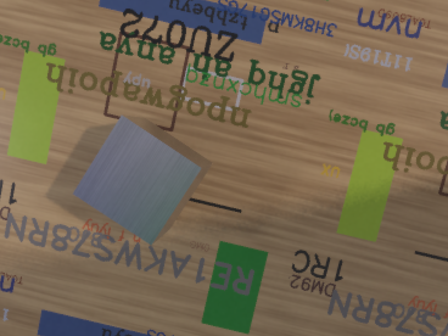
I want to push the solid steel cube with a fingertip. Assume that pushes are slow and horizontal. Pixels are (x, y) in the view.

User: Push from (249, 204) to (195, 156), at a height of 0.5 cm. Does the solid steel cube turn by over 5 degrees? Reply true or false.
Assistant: true
